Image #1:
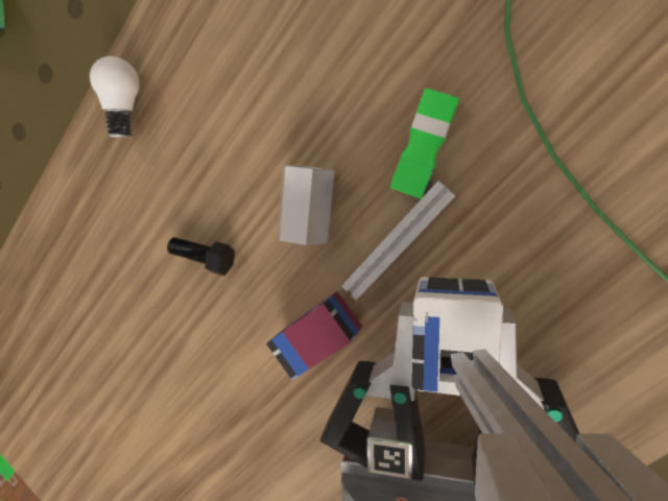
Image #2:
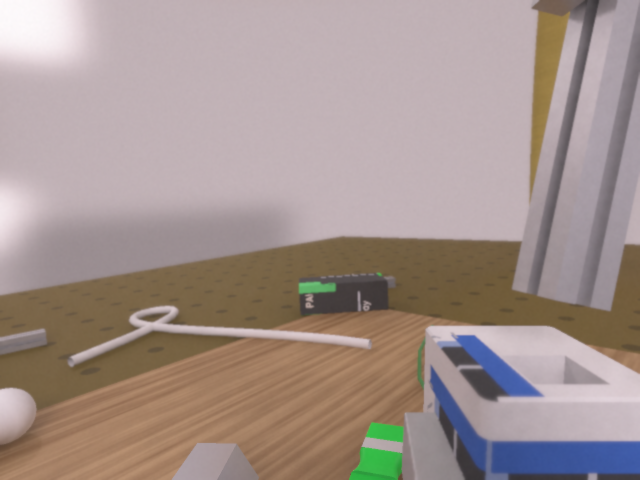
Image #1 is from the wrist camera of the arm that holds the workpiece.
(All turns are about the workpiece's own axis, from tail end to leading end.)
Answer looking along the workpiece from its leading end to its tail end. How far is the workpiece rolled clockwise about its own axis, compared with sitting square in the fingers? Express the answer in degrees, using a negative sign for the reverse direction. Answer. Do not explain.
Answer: +9

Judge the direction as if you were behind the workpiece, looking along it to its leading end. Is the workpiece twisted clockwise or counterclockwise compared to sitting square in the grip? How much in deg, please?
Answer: counterclockwise, 9 degrees

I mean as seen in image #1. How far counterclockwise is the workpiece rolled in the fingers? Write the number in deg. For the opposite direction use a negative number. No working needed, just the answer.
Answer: +9

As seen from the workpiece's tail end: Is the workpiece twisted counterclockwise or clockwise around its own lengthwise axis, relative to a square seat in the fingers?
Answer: counterclockwise

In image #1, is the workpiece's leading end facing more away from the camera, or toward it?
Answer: away
